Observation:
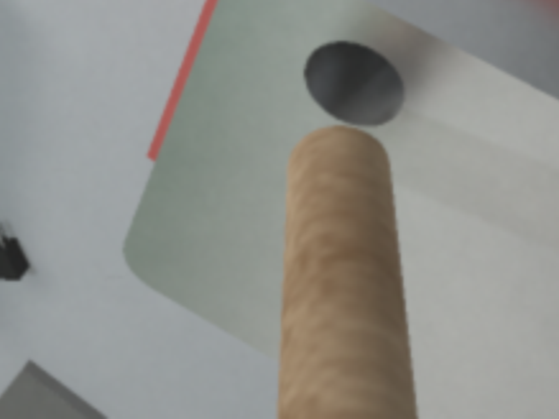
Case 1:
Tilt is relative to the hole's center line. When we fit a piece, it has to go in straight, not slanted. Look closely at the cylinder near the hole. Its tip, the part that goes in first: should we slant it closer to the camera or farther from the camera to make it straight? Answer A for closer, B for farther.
A
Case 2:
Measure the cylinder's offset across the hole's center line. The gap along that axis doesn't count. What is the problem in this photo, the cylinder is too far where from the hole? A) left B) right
B
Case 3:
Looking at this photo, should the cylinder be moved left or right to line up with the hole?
It should be moved left.
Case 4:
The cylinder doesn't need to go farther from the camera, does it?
No, it doesn't.
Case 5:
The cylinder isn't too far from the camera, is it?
Yes, it is.
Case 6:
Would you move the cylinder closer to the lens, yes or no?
Yes
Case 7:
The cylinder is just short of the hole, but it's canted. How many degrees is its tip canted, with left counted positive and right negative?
+16°
